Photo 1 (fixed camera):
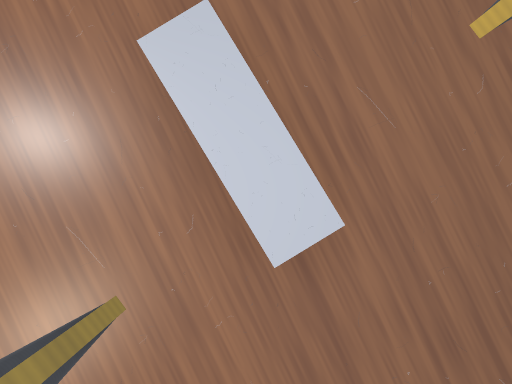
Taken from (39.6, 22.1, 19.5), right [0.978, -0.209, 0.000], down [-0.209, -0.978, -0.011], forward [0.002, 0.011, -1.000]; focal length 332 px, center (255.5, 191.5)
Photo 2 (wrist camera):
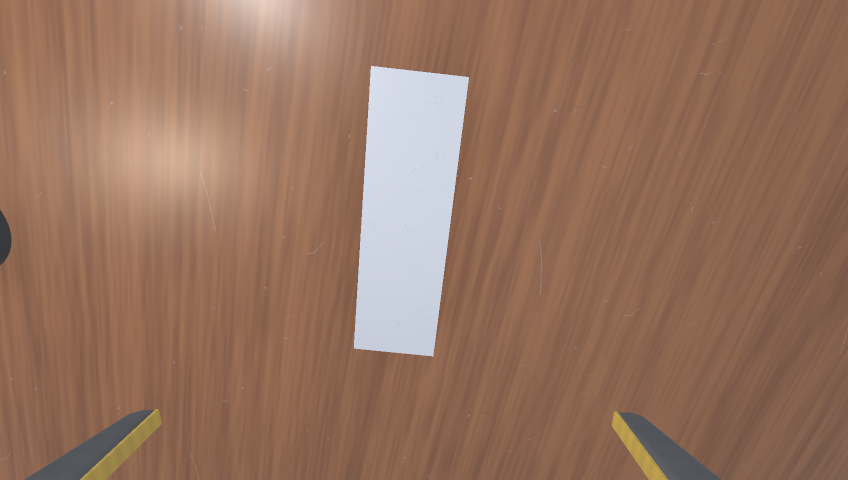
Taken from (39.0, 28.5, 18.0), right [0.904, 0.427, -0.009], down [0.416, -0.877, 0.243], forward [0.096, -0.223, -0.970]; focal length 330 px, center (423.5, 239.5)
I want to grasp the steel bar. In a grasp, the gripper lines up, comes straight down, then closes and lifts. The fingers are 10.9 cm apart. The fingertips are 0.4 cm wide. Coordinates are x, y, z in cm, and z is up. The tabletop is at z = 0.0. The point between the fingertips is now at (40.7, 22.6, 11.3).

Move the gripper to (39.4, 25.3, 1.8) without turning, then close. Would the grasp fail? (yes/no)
no

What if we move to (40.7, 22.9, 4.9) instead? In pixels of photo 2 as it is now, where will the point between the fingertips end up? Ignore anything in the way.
(406, 297)

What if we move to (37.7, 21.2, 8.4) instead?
(293, 348)

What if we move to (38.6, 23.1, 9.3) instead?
(334, 325)

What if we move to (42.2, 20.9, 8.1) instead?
(414, 399)
